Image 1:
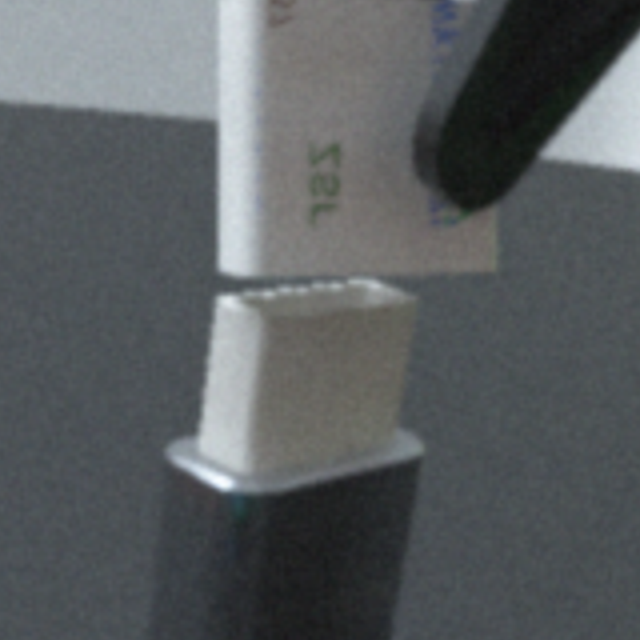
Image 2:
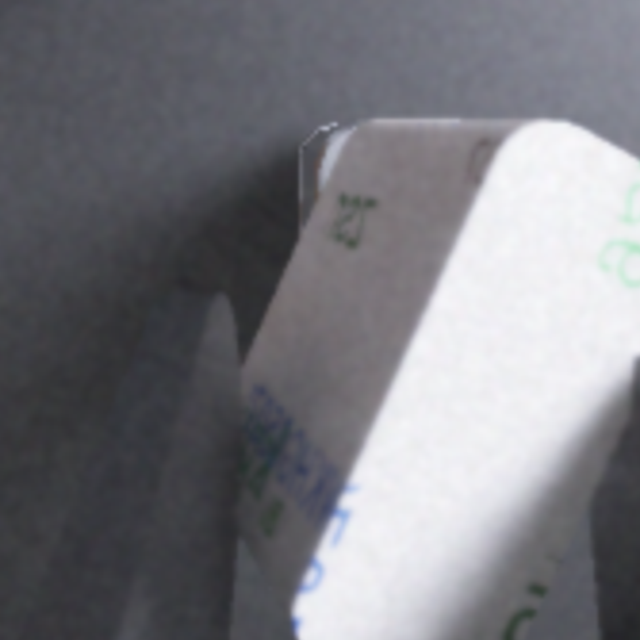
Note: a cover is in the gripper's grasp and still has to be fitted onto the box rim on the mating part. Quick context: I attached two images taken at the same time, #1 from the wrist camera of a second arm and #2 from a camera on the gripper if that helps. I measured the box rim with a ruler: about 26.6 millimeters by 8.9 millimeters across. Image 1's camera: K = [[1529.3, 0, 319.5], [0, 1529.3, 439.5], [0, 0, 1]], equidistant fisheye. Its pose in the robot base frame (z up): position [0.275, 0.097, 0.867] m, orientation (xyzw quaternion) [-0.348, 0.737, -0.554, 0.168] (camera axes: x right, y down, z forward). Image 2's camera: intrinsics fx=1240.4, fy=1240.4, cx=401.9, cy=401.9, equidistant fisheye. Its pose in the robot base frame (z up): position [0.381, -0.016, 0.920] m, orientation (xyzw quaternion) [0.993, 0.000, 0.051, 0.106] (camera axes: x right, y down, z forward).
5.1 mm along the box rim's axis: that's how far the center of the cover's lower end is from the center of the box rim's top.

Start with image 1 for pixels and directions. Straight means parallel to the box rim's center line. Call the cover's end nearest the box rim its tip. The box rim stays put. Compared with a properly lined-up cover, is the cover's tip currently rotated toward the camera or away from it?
The tip is rotated 8.4° toward the camera.
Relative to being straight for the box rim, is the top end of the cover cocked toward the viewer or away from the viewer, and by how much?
Away from the viewer, 8.4°
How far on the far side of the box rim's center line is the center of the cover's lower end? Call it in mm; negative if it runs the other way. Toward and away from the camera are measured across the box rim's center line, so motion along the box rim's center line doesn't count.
-5.4
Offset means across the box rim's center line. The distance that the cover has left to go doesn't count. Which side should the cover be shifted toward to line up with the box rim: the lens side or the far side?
the far side
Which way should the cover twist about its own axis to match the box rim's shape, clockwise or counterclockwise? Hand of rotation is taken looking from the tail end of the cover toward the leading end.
counterclockwise
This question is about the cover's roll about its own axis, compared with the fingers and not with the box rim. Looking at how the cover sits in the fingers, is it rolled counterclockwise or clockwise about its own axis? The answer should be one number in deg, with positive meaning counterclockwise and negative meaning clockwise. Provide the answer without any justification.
-25.6
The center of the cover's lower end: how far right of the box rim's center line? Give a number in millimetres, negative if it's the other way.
+3.9
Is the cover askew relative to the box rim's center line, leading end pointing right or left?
right
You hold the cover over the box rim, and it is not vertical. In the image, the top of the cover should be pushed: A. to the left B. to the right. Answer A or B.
B
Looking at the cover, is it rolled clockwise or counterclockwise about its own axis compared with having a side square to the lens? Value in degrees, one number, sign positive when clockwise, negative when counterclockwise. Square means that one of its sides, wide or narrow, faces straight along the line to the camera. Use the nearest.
-22.6
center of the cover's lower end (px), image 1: (359, 272)
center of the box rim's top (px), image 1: (321, 298)
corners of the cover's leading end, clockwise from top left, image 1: (213, 271), (455, 265), (506, 274), (249, 280)
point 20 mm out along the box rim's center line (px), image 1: (345, 131)
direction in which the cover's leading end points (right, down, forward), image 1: [-0.01, 0.98, 0.19]
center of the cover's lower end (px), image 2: (351, 327)
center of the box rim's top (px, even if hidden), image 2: (429, 334)
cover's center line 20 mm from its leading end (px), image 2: (438, 381)
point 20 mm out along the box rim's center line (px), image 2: (468, 383)
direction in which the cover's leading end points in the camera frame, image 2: [-0.30, -0.22, 0.93]
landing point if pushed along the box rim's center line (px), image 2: (347, 317)
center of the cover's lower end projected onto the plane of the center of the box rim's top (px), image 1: (353, 315)
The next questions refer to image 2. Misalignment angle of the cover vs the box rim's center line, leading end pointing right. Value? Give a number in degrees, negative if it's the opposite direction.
-11.5
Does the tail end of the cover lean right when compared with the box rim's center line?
yes
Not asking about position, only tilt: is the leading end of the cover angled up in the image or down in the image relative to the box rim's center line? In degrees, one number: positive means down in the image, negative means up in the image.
-1.0
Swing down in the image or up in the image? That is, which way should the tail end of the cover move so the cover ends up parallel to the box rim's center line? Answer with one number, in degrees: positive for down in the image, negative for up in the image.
-1.0
